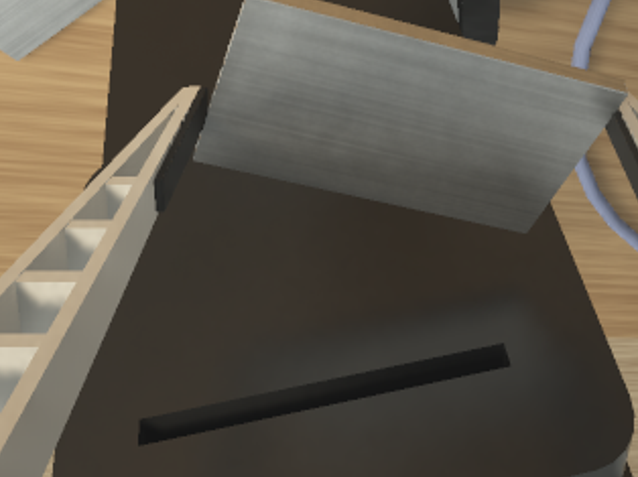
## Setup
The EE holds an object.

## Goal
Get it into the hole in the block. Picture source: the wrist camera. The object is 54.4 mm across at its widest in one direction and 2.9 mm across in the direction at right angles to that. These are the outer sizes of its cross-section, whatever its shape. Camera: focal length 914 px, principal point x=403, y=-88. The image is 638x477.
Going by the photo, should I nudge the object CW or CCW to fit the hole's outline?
Nudge it 12° CCW.
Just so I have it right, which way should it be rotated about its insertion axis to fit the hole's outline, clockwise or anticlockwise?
Anticlockwise
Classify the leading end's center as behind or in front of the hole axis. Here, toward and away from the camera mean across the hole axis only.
Behind
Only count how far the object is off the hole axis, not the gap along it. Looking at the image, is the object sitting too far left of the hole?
No
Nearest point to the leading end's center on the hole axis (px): x=320, y=319
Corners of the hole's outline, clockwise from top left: x=139, y=419, x=503, y=342, x=511, y=366, x=138, y=446
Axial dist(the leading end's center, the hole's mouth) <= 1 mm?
No
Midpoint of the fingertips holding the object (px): x=403, y=100
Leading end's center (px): x=365, y=191
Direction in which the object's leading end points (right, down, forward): [-0.33, 0.75, 0.57]
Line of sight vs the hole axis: 28°
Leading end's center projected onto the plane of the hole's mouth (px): x=370, y=264
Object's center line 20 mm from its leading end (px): x=407, y=111
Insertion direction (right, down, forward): [0.02, 0.83, 0.56]
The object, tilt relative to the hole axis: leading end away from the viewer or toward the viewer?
Away
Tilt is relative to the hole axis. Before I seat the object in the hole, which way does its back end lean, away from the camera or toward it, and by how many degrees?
Toward the camera, by 5 degrees.
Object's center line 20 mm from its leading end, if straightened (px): x=359, y=101
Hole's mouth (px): x=328, y=392
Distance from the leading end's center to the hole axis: 22.2 mm
